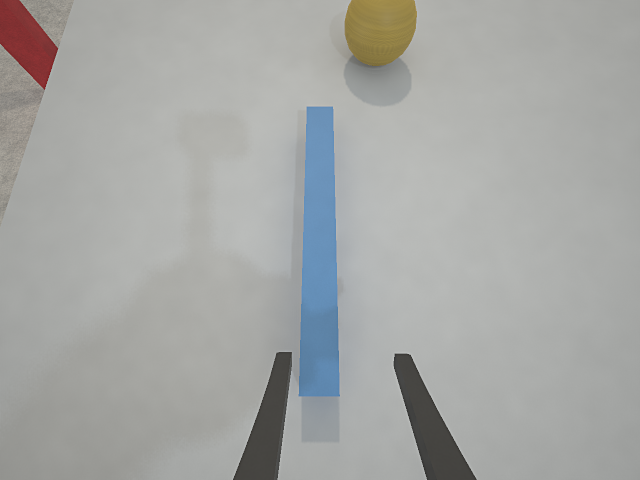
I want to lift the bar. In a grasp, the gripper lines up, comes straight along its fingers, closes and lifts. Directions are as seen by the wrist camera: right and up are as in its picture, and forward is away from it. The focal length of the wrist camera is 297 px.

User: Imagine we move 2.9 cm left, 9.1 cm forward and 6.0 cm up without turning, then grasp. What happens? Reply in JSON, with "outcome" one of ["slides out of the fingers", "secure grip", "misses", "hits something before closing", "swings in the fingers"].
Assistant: {"outcome": "hits something before closing"}
